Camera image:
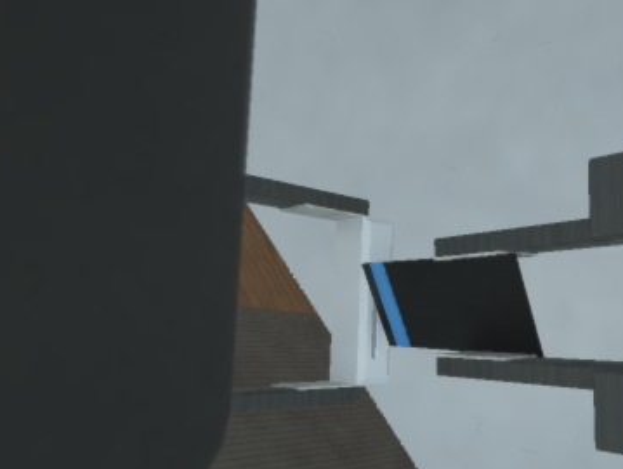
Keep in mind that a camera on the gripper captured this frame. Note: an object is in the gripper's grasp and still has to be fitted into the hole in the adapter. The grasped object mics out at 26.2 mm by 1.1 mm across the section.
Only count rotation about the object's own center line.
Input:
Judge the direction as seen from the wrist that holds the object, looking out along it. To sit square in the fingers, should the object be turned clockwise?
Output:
Yes

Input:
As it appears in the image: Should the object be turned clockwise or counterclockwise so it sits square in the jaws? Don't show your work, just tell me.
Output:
Clockwise

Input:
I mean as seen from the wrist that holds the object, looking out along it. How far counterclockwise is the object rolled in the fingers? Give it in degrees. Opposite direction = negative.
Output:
23
